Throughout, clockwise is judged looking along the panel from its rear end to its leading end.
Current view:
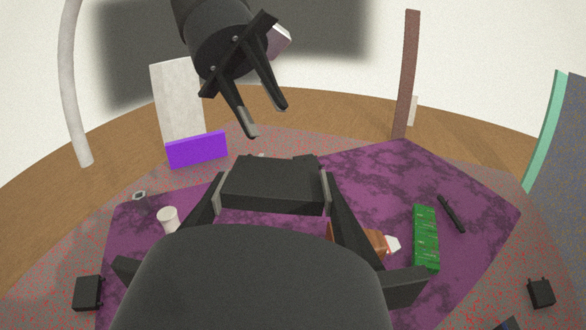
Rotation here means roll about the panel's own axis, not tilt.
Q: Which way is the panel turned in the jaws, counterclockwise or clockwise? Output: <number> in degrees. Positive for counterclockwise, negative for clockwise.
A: -5.5
